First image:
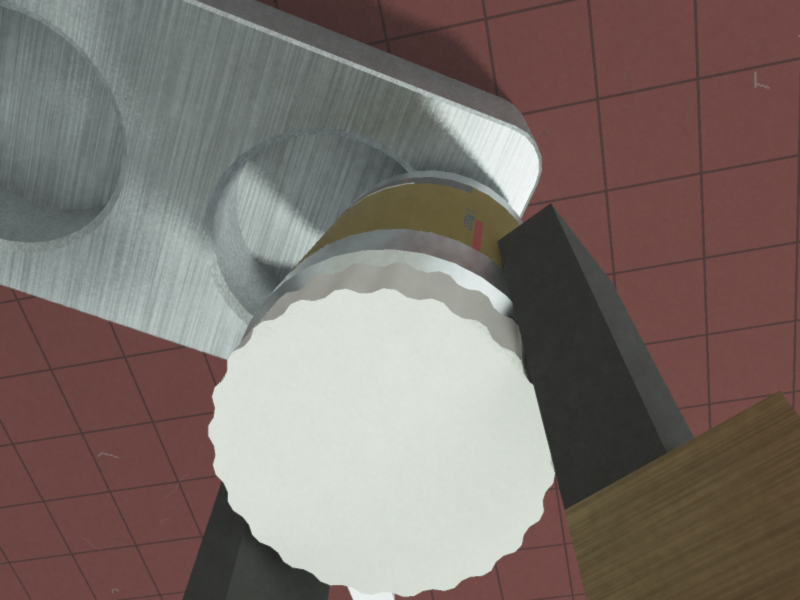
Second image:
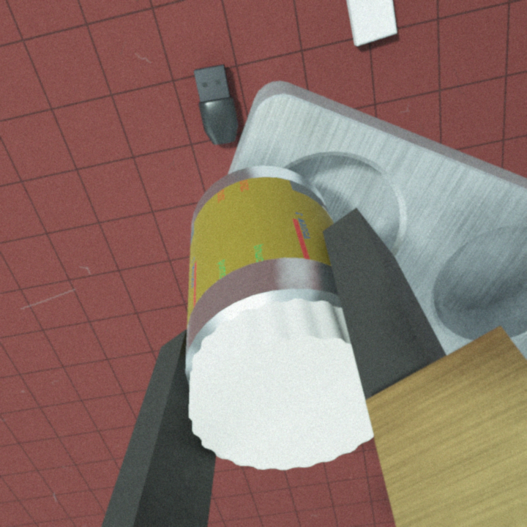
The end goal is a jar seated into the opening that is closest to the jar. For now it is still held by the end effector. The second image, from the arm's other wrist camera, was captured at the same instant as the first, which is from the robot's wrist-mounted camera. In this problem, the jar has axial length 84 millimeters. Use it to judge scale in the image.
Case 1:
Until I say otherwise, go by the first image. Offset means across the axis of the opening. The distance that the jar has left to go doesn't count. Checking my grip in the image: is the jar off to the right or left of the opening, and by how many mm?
Right, 27.0 mm
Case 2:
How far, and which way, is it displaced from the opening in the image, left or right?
27.0 mm right
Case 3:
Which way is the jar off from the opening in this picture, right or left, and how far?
Right, 27.0 mm
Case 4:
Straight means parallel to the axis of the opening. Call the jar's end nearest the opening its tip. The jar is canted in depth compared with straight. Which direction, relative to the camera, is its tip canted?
Away from the camera
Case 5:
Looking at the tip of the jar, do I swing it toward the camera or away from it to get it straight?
Toward
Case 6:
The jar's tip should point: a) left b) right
a
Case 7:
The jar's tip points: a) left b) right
b
